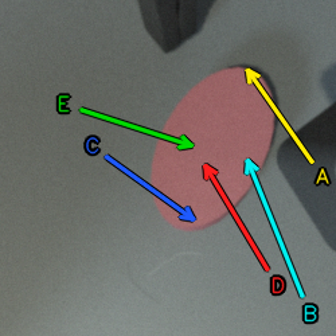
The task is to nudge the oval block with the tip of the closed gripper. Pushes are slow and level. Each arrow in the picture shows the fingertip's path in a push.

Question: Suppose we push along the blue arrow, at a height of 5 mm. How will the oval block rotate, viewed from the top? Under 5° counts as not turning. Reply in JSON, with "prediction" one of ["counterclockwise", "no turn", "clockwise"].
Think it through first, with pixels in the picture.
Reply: The push goes from (106, 157) to (192, 218).
In the picture, it goes mostly right.
The center of mass is at (212, 151).
The push's line passes below the center of mass.
Pushing right, below the center of mass, turns it counterclockwise.
Answer: {"prediction": "counterclockwise"}
